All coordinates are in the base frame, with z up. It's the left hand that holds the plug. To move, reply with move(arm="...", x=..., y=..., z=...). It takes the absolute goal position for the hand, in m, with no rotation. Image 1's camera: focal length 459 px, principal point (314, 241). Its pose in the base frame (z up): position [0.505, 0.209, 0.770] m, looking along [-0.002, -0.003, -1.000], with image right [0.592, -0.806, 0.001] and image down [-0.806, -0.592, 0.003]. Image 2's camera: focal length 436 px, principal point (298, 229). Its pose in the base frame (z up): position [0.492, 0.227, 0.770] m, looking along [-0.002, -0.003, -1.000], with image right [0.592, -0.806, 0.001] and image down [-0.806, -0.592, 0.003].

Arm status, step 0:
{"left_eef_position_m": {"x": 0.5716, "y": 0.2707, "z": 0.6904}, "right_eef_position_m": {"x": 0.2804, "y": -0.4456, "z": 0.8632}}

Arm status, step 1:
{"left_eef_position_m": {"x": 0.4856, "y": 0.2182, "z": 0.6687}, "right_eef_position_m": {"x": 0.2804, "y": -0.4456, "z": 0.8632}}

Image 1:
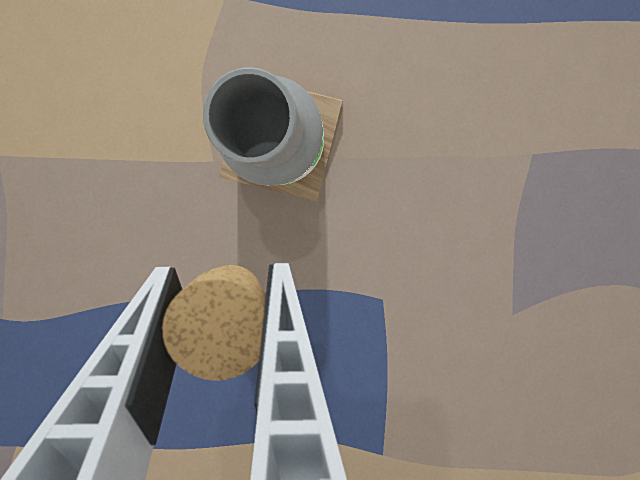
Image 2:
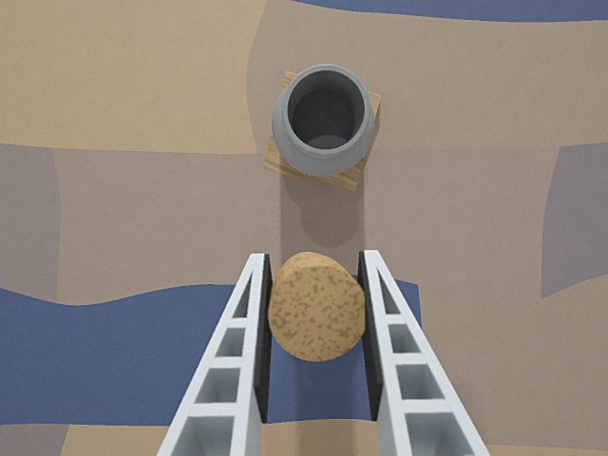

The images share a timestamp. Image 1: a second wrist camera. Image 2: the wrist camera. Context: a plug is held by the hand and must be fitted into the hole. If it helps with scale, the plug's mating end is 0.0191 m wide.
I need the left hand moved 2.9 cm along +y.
move(arm="left", x=0.4856, y=0.2472, z=0.6687)
